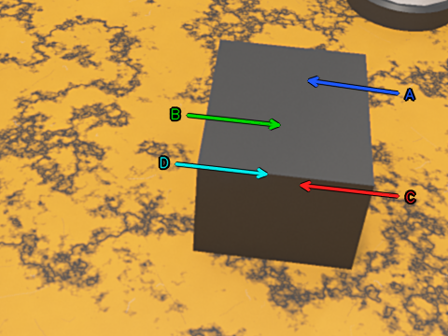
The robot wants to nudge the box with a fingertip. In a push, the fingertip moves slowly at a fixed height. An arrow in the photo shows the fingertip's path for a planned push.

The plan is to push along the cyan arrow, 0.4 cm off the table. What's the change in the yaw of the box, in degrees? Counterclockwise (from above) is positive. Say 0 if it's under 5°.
-18
